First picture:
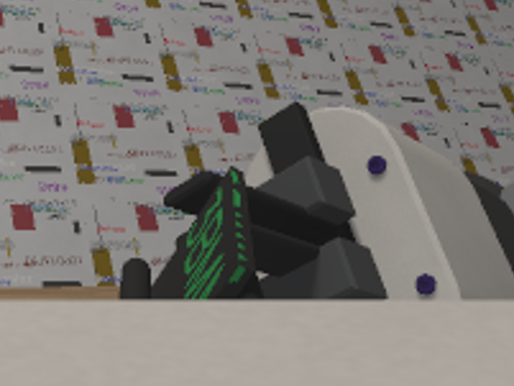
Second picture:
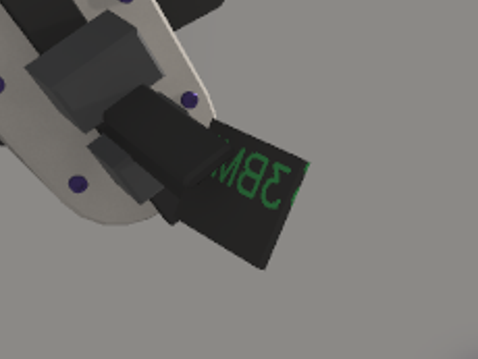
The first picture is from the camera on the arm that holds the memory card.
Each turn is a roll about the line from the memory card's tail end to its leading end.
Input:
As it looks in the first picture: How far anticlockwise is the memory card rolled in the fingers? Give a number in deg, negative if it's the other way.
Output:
-30
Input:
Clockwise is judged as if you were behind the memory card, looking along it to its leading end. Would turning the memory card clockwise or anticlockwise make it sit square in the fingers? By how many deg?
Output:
30° anticlockwise
